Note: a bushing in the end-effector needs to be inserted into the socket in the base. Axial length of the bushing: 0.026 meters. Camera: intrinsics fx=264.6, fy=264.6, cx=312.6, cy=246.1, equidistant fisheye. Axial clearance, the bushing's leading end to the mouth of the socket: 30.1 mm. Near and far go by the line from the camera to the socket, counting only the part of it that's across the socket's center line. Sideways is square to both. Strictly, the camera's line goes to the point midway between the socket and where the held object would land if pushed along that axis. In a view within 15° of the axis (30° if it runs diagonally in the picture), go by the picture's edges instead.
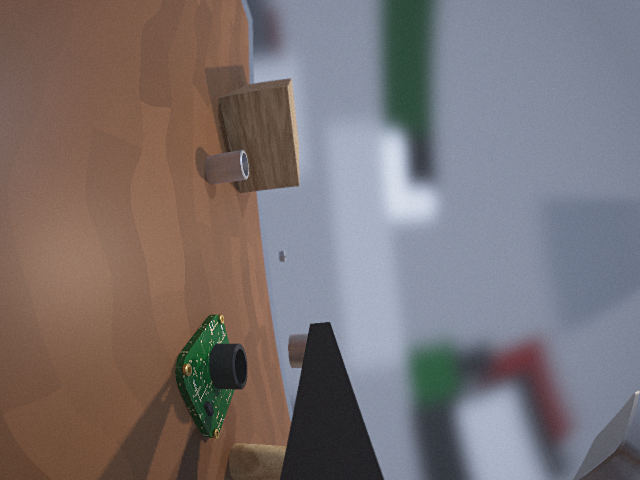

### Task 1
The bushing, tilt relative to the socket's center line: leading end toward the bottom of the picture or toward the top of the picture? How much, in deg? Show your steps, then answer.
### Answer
Leading end at (291, 351)
10 mm back along its center line: (308, 350)
If it were straight, that would be at (308, 350)
The difference has a component of 0.5 px toward the bottom of the picture
At about 1.62 px/mm, that's 0.5 / 1.62 = 0.3 mm
Its back end leans asin(0.3 / 10) = 2° that way, so its leading end points toward the top of the picture
=> Up, 2°

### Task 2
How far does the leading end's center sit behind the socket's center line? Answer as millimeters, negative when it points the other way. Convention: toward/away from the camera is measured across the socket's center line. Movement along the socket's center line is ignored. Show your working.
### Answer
Leading end at (291, 351), socket at (241, 366)
Gap along the axis ≈ 30.1 mm
Pushed straight in, it lands at (244, 353)
Its miss has a component of 3.7 px away from the viewer
Scale that way ≈ 0.49 px/mm
Offset = 3.7 / 0.49 = 7.6 mm
=> 7.6

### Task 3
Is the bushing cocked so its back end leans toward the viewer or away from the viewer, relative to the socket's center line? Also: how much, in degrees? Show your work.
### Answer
If it were straight, the bushing would be seen about 83° from end-on
It's seen about 79° from end-on
Its back end leans 83 - 79 = 4° toward the viewer, so its leading end points away from the viewer
=> Toward, 4°
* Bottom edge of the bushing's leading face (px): (292, 368)
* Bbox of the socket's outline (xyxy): [235, 348, 246, 384]
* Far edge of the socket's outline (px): (246, 366)
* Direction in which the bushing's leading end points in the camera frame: [-0.99, 0.09, 0.08]
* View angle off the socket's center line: 72°
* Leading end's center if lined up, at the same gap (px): (291, 365)
